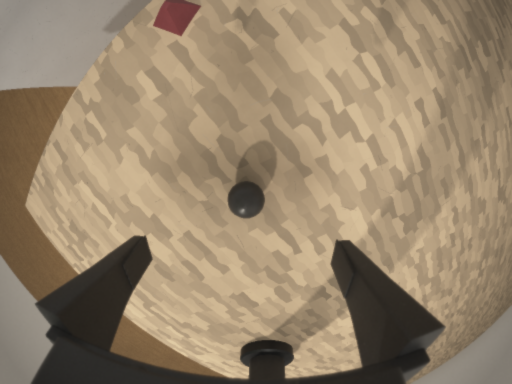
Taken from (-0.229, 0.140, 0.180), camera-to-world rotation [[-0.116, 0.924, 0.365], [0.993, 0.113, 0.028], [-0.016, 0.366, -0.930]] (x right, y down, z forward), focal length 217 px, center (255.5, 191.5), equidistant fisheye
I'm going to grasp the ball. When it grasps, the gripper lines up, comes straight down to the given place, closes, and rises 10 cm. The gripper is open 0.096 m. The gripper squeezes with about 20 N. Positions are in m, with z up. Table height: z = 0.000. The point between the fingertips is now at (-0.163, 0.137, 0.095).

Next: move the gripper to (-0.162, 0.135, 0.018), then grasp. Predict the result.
It's held firmly, and lifts cleanly.
